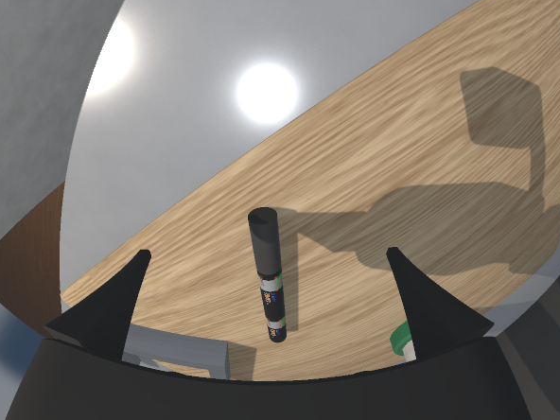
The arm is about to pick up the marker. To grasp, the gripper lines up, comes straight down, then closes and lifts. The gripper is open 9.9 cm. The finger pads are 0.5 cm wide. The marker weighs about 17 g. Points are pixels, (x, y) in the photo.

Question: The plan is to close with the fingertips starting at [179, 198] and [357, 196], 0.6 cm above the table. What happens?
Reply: The fingers miss it, and close on air.
